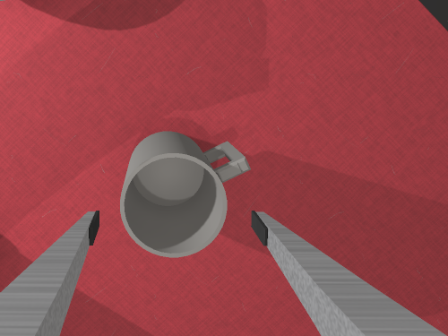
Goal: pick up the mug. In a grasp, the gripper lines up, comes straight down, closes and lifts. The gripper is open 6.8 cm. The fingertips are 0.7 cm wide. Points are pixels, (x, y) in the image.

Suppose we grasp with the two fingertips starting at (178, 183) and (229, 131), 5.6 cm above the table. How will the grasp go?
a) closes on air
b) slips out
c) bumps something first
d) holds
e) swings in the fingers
d
